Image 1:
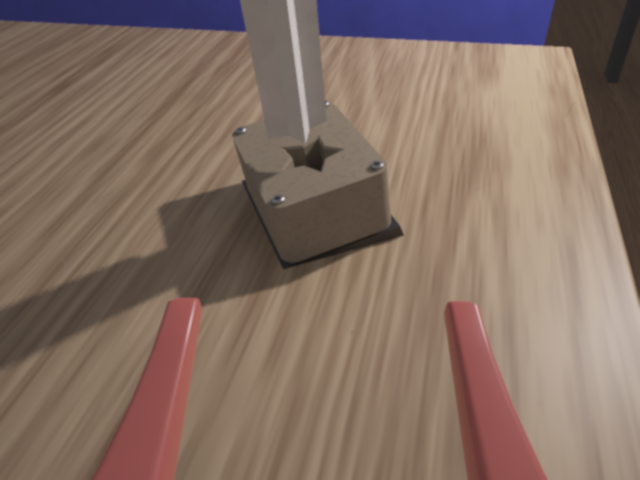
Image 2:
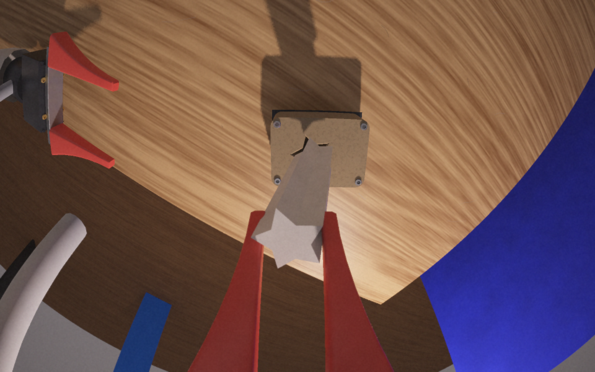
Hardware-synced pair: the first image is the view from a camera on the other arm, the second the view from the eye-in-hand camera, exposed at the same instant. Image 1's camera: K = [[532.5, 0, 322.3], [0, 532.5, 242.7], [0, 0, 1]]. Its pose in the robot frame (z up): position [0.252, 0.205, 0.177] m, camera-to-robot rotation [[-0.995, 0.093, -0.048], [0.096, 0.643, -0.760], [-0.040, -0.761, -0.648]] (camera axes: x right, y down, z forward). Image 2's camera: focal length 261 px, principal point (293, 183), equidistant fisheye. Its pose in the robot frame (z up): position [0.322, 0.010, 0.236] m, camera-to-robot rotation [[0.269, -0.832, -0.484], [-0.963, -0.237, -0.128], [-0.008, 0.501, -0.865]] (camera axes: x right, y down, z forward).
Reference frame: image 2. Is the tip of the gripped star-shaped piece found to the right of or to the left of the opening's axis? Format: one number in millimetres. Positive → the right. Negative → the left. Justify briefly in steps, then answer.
Tip at (315, 156), opening at (311, 154)
Gap along the axis ≈ 17.5 mm
Pushed straight in, it lands at (313, 150)
Its miss has a component of 3.6 px to the right
Scale that way ≈ 1.21 px/mm
Offset = 3.6 / 1.21 = 3.0 mm
=> +3.0
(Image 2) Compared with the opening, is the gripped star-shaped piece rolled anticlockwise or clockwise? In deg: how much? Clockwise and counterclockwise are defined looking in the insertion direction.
0°
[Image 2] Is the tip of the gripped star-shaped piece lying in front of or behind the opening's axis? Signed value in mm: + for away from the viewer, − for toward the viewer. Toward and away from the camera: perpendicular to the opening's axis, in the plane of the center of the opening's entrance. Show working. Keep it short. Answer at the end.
Image 2: tip at (315, 156), opening at (311, 154)
Image 1: tip at (294, 124), opening at (309, 154)
Let g be the gap along the axis, d the offset away from image 2's camera, and s the offset to the right in image 2
s ≈ 2.9 mm
In image 2 it looks 2.0 mm out along the axis: 0.3 g + 0.95 d - 0.02 s = 2.0
In image 1 it looks 15.3 mm out along the axis: 0.84 g + 0.25 d + 0.48 s = 15.3
Solving: g = 17.6 mm, d = -3.4 mm
=> -3.4
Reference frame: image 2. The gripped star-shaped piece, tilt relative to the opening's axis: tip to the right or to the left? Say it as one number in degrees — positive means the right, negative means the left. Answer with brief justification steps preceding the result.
Tip at (315, 156)
50 mm back along its center line: (307, 182)
If it were straight, that would be at (321, 182)
The difference has a component of 13.9 px to the left
At about 1.71 px/mm, that's 13.9 / 1.71 = 8.1 mm
Its back end leans asin(8.1 / 50) = 9° that way, so its tip points to the right
=> +9
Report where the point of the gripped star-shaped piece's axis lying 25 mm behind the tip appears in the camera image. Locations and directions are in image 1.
(287, 79)
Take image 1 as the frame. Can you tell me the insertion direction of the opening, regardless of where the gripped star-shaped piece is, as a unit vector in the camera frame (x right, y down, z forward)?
[0.14, 0.73, 0.67]
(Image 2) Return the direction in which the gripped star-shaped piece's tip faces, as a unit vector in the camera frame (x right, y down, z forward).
[0.17, -0.40, 0.90]
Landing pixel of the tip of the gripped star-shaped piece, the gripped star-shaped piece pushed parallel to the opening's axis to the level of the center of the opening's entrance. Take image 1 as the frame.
(300, 154)
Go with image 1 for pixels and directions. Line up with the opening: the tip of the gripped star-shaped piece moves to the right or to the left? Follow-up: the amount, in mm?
4.4 mm right
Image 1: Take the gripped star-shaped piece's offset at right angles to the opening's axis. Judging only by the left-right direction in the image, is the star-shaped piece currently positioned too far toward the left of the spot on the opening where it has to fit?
Yes
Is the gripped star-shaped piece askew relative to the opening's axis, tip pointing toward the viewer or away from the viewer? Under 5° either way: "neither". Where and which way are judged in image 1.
away
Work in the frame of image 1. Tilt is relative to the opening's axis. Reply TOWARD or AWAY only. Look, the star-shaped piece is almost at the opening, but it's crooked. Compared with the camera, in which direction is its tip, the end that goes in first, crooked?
AWAY
